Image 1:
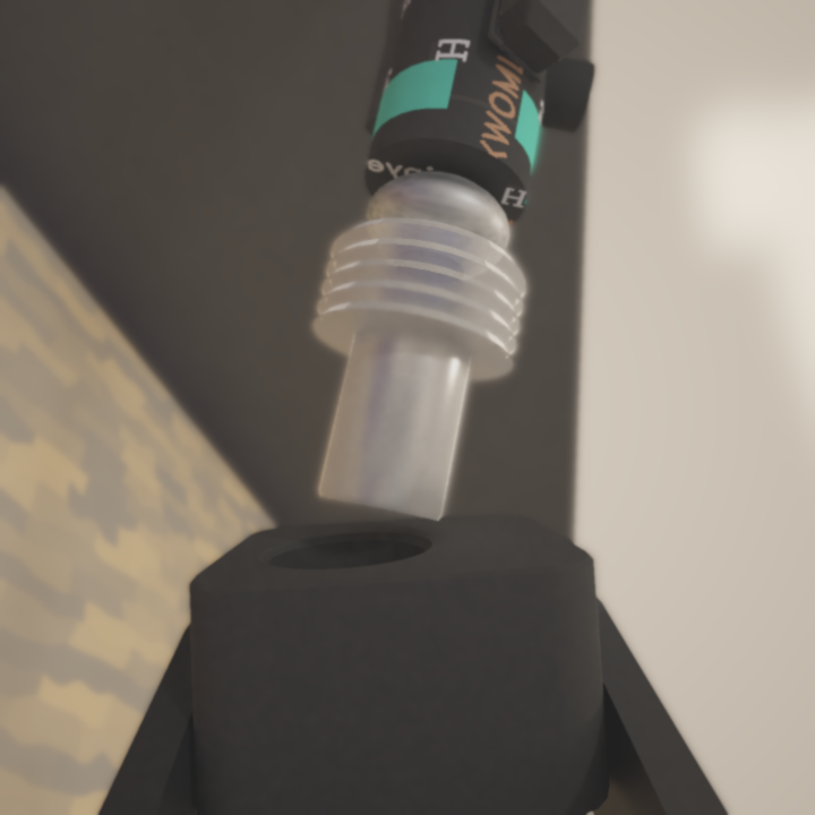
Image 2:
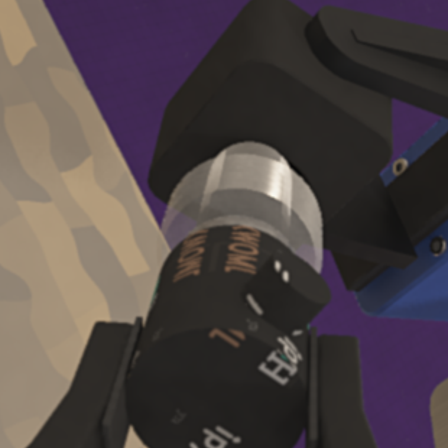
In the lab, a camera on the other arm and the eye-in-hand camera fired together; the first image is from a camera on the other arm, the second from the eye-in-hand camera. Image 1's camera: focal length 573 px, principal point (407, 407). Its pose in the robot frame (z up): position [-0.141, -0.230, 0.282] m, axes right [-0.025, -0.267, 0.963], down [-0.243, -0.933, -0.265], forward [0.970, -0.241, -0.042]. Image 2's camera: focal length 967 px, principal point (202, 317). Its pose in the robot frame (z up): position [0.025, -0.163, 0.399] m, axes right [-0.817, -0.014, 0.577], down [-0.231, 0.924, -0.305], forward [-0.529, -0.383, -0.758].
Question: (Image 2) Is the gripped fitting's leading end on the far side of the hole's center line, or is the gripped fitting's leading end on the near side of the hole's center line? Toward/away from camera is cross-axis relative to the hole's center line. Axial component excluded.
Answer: near side
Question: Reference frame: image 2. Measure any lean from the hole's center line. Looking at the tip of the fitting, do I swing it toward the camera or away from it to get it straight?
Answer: Toward
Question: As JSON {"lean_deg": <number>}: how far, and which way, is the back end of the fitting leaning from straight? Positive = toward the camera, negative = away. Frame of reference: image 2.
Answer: {"lean_deg": 17}
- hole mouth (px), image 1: (346, 548)
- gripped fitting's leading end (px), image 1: (379, 509)
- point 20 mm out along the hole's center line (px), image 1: (338, 377)
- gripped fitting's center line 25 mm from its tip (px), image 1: (417, 323)
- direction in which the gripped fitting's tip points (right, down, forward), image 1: [-0.20, 0.96, -0.20]
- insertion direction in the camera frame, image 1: [0.05, 1.00, -0.04]
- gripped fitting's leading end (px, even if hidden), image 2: (250, 180)
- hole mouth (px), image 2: (261, 193)
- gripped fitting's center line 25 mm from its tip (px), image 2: (241, 237)
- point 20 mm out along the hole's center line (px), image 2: (252, 263)
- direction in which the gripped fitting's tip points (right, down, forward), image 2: [0.10, -0.51, 0.86]
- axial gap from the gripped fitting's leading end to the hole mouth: 3.6 mm
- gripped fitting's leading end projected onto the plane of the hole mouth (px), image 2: (251, 168)
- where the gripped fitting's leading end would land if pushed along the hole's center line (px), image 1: (380, 538)
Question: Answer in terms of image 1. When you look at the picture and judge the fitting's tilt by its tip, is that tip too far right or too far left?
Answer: The tip is too far left.
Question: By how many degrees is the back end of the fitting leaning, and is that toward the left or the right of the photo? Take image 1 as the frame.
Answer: 15°, toward the right.
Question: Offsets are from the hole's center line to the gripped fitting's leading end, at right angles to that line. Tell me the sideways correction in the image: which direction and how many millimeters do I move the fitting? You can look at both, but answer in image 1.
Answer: Left, 4.1 mm
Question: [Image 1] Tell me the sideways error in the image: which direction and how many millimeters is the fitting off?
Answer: Right, 4.1 mm
